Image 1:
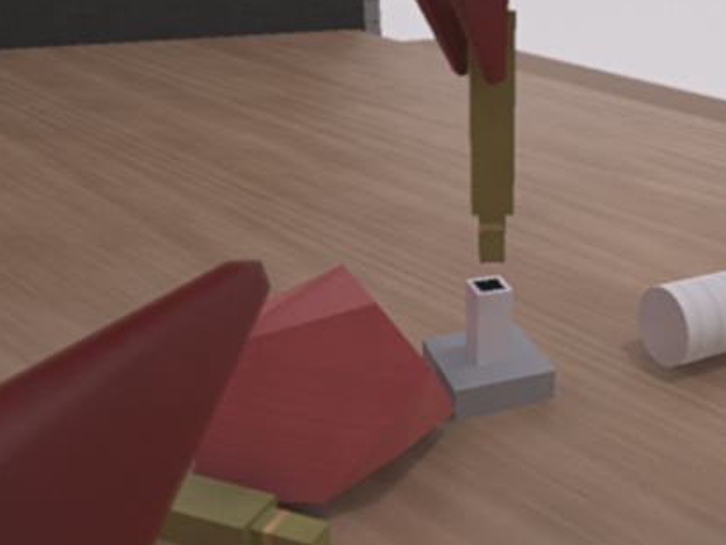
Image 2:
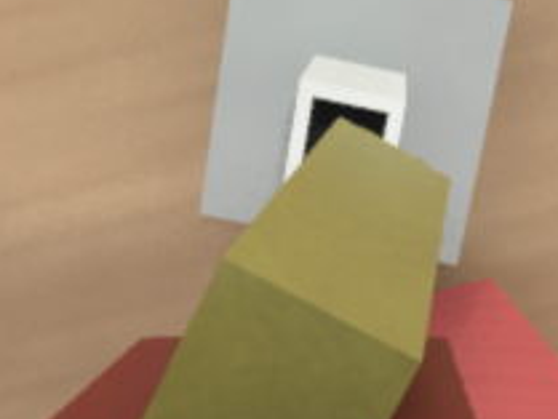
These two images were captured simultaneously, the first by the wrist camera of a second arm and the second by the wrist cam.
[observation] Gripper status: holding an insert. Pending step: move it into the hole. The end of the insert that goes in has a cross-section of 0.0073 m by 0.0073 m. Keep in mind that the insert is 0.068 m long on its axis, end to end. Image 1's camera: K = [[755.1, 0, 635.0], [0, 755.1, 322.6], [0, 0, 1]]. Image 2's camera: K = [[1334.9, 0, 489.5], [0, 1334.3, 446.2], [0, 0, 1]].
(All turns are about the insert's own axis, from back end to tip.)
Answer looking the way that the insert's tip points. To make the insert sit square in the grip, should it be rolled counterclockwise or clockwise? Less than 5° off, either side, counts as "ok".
Counterclockwise
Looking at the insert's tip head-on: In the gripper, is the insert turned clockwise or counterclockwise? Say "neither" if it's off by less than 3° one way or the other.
Counterclockwise
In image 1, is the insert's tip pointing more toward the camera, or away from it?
Away
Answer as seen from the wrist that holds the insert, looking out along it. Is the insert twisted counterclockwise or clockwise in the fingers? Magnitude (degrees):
Clockwise, 29°
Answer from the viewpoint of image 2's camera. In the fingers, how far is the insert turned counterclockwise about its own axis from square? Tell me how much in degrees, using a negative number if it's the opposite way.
-29
